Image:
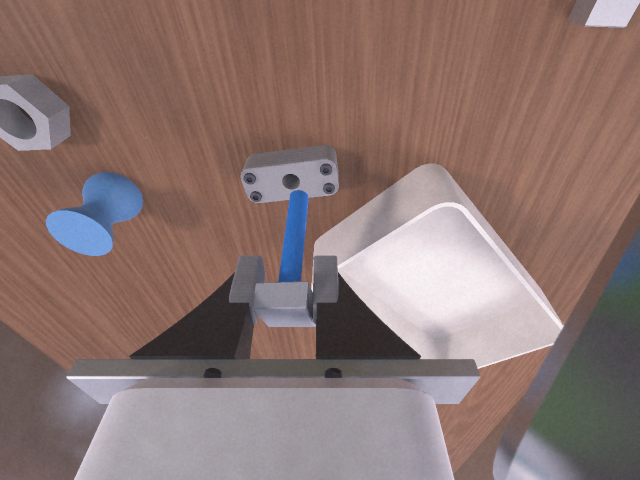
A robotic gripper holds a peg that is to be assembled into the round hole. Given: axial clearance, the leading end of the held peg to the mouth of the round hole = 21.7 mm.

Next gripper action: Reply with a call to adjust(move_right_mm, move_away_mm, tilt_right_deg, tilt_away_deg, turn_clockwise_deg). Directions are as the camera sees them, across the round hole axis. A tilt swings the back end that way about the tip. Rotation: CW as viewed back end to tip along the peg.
adjust(-5.4, 7.2, -2, -14, 0)
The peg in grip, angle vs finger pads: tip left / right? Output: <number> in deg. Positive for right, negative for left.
+3
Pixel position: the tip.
[299, 194]
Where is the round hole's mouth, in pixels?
[291, 181]
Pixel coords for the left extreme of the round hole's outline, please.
[282, 180]
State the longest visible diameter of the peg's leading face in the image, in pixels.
14 px
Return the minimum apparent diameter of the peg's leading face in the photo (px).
9 px
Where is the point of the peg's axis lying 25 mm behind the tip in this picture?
[294, 236]
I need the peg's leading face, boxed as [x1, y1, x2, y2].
[292, 190, 306, 199]
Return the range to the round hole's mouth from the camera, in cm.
17.8 cm
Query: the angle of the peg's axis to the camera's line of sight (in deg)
48°
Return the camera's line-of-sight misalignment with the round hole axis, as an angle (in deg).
32°
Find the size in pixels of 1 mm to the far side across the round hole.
1.5
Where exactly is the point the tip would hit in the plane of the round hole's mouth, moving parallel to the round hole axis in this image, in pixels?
[302, 172]
